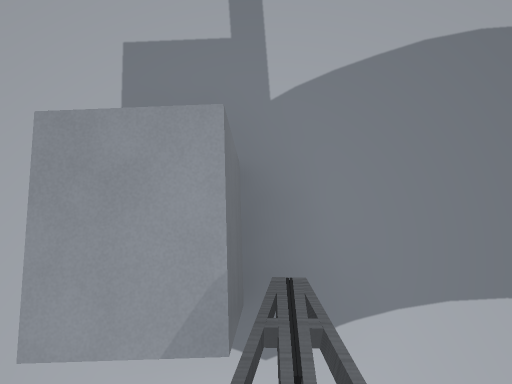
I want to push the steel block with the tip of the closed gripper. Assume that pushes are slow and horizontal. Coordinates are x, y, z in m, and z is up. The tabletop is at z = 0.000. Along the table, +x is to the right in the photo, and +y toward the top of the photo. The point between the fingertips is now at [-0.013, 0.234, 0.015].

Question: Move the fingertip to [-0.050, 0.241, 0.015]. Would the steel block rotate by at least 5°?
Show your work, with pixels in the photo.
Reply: The push goes from [288, 286] to [187, 266].
In the photo, it goes mostly left.
The center of mass is at [163, 231]. Projected to the push's height, it's at [175, 232].
The push's line passes below the center of mass.
Pushing left, below the center of mass, turns it clockwise.
Answer: Yes
